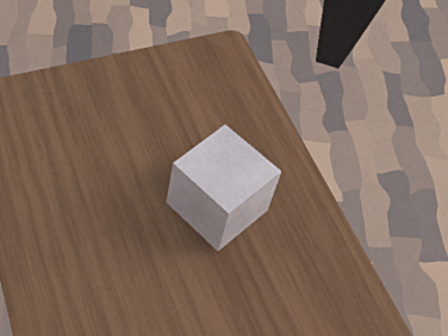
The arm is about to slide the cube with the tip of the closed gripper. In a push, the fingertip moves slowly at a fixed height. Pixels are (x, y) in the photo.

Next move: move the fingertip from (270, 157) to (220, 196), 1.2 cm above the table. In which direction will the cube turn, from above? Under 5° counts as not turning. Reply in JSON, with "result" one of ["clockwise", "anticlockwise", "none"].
{"result": "none"}
